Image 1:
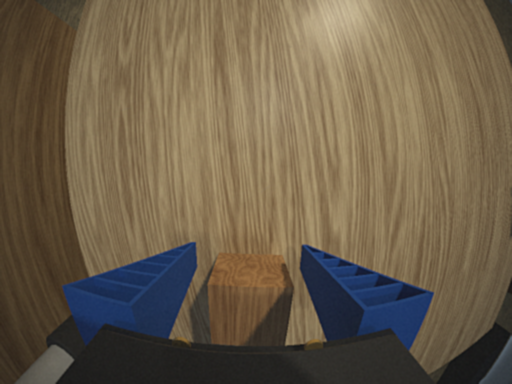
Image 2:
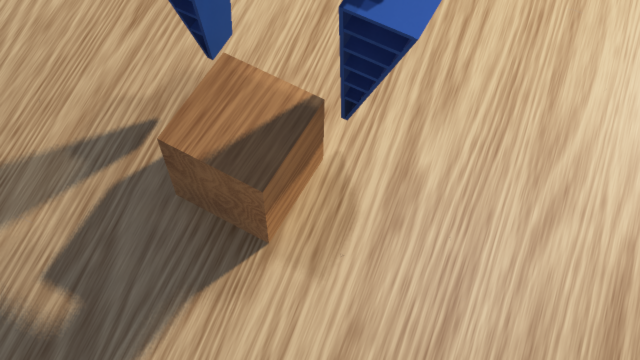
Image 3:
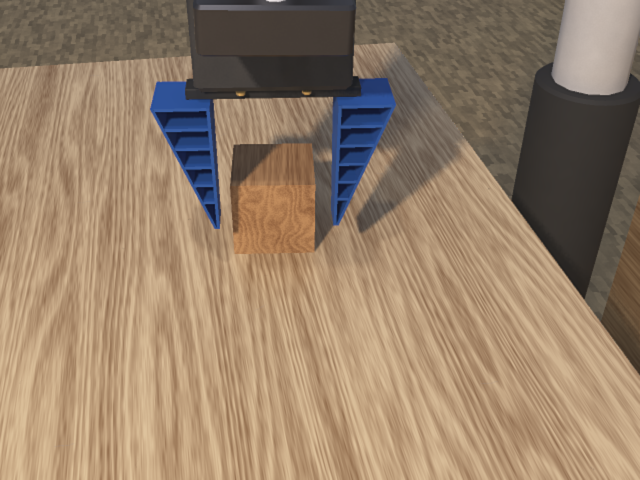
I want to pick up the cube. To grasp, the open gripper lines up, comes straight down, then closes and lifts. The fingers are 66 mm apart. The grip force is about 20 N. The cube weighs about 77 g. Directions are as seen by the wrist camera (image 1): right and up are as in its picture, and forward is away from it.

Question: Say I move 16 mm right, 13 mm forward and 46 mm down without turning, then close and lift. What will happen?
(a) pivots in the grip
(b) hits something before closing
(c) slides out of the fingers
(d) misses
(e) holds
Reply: b

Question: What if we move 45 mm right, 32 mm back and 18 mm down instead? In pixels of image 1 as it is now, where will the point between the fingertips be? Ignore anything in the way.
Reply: (332, 302)

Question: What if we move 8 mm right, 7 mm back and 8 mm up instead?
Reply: (261, 248)

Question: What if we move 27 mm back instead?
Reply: (246, 272)

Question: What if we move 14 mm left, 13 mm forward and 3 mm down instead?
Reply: (228, 256)
